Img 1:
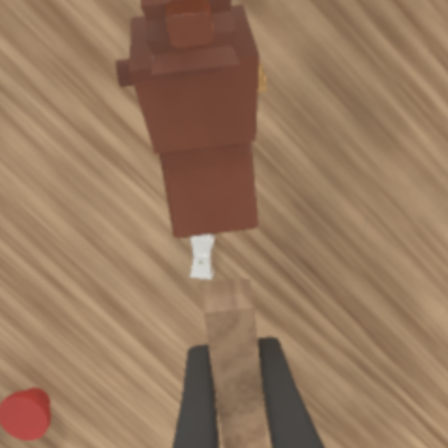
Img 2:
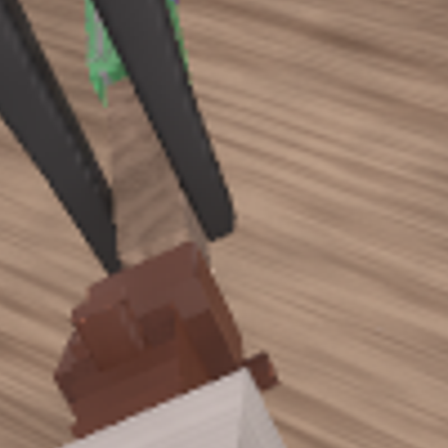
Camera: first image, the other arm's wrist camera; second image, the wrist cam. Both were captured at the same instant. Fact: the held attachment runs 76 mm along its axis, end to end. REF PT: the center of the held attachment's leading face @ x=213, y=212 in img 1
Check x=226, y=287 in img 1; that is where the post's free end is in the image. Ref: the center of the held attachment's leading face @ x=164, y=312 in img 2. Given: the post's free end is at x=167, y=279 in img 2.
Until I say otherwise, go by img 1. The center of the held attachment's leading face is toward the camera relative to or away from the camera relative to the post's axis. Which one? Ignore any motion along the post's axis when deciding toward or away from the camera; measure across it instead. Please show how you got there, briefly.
Img 1: leading end at x=213, y=212, post at x=226, y=287
Img 2: leading end at x=164, y=312, post at x=167, y=279
Let g be the gap along the axis, d the offset away from img 1's camera, and s the offset to the right in img 1
s ≈ -0.7 mm
In img 1 it looks 13.0 mm out along the axis: 0.83 g + 0.55 d = 13.0
In img 2 it looks 3.8 mm out along the axis: 0.44 g + 0.86 d + 0.27 s = 3.8
Solving: g = 19.0 mm, d = -5.1 mm
So: toward

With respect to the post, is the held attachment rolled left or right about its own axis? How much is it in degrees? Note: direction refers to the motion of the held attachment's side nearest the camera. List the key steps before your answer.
Across its leading end, its midline runs from x=172, y=217 to x=254, y=206
Matched to the post, that would run from x=172, y=217 to x=254, y=207
So it's rolled about 1° right
So: right, 1 deg

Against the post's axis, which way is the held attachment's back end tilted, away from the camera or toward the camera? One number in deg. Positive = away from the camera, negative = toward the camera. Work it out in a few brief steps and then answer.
Leading end at x=213, y=212
30 mm back along its center line: x=190, y=33
If it were straight, that would be at x=191, y=29
The difference has a component of 3.5 px toward the camera
At about 1.97 px/mm, that's 3.5 / 1.97 = 1.8 mm
Its back end leans asin(1.8 / 30) = 3° that way, so its leading end points away from the camera
So: -3
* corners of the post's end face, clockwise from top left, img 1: x=211, y=281, x=239, y=277, x=242, y=293, x=212, y=297
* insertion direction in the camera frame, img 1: [0.08, 0.79, 0.61]
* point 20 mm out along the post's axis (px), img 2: x=177, y=353
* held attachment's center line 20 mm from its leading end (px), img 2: x=171, y=387
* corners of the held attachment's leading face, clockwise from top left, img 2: x=84, y=286, x=194, y=237, x=243, y=338, x=136, y=384
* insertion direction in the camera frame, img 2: [-0.07, -0.56, 0.83]
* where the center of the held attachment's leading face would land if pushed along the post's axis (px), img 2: x=156, y=243
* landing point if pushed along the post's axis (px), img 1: x=224, y=303

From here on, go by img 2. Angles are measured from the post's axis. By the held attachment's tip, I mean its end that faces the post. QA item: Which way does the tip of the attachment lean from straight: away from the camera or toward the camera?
The tip leans 3° away from the camera.

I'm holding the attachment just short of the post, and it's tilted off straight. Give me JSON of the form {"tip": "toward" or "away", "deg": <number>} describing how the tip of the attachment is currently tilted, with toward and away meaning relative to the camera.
{"tip": "away", "deg": 3}
